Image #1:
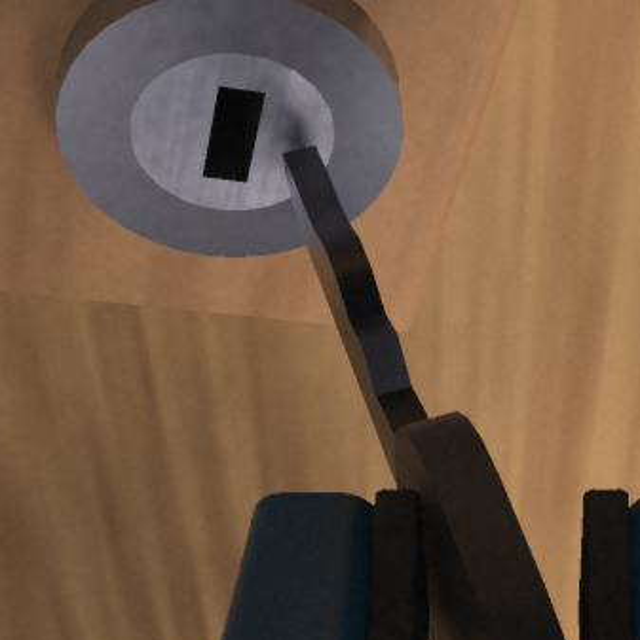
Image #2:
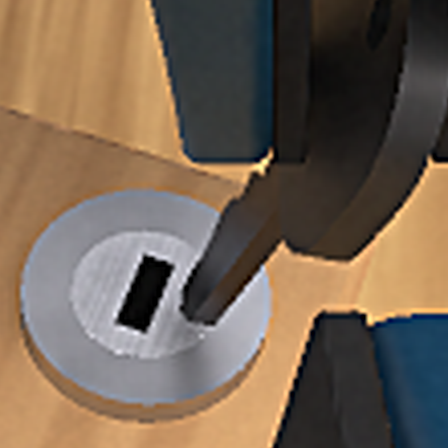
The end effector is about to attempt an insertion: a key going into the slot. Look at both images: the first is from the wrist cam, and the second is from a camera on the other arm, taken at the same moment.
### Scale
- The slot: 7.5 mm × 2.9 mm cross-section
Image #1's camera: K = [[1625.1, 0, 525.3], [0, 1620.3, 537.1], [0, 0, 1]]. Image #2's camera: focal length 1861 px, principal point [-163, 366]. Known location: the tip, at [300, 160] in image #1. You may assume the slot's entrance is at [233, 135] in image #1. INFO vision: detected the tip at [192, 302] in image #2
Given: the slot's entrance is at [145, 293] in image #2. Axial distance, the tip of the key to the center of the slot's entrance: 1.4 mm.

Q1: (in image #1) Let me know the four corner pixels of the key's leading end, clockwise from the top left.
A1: [282, 153], [315, 145], [318, 168], [285, 176]
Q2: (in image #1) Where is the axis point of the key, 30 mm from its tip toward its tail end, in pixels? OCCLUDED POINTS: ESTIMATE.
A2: [448, 542]
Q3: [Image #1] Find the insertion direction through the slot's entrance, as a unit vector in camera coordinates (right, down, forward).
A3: [-0.13, -0.81, 0.56]
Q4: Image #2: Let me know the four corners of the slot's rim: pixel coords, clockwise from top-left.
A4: [143, 254], [175, 264], [146, 334], [114, 323]
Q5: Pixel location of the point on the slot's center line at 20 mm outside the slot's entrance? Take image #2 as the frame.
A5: [165, 165]
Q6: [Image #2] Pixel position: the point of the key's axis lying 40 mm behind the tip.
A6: [379, 55]
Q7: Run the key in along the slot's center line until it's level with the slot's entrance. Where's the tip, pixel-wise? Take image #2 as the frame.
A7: [191, 310]
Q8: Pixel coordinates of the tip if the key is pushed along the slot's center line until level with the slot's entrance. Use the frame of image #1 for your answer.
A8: [299, 146]
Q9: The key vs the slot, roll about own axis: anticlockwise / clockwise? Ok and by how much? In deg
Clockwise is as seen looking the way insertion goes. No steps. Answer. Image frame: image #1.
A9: Anticlockwise, 17°
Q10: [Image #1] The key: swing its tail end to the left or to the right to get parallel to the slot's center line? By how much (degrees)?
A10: Left, 12°
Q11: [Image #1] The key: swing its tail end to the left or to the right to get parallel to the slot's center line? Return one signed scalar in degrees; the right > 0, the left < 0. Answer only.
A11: -12
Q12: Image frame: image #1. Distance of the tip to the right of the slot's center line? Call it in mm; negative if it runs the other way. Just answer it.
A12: 4
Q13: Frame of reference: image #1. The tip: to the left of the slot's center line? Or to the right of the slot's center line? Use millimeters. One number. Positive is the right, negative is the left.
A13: 4
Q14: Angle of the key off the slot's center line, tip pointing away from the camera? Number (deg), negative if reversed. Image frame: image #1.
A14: -3
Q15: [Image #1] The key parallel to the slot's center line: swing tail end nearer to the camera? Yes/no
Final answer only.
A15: Yes
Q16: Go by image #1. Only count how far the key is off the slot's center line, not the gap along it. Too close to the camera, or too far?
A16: Too far.
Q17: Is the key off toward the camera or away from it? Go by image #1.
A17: away
